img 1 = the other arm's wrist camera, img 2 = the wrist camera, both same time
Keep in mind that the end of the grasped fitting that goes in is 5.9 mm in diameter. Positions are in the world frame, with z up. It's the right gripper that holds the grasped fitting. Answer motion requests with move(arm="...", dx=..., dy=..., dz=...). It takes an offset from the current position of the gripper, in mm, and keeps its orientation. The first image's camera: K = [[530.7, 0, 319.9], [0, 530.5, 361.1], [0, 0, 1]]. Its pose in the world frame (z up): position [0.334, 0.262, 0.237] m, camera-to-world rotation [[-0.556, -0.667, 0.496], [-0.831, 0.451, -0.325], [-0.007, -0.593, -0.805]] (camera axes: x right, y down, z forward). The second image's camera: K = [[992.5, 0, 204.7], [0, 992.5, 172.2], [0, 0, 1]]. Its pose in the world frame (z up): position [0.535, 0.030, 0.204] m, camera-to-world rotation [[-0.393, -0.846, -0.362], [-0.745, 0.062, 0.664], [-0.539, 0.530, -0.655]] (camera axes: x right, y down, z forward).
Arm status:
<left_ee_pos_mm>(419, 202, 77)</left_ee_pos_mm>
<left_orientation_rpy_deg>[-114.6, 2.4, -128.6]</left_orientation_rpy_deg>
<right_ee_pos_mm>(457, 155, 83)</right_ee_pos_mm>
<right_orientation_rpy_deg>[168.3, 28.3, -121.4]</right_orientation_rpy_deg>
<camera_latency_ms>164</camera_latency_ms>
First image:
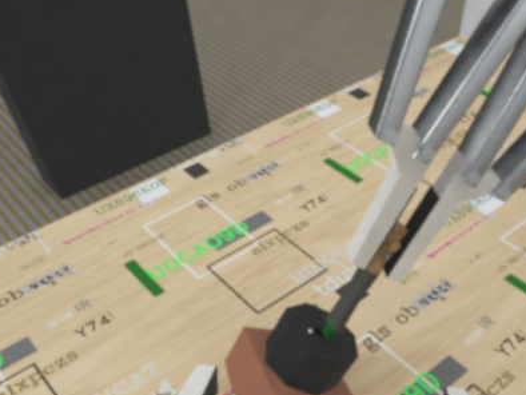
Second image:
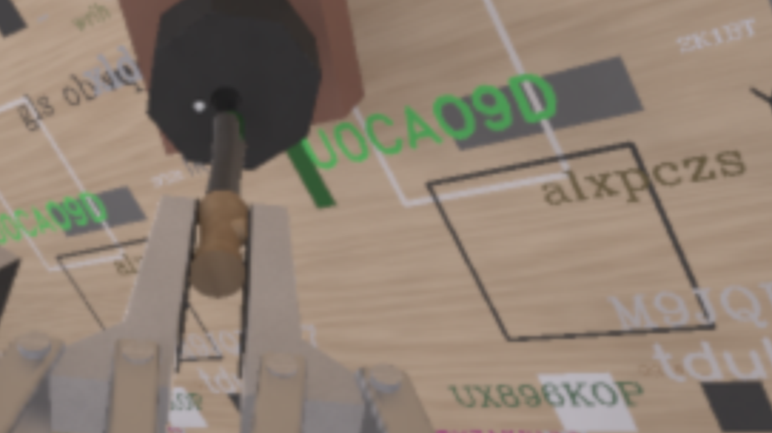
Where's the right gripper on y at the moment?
155 mm
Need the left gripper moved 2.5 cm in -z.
move(arm="left", dx=0, dy=0, dz=-25)
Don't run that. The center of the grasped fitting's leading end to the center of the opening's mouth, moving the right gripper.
move(arm="right", dx=5, dy=1, dz=-2)
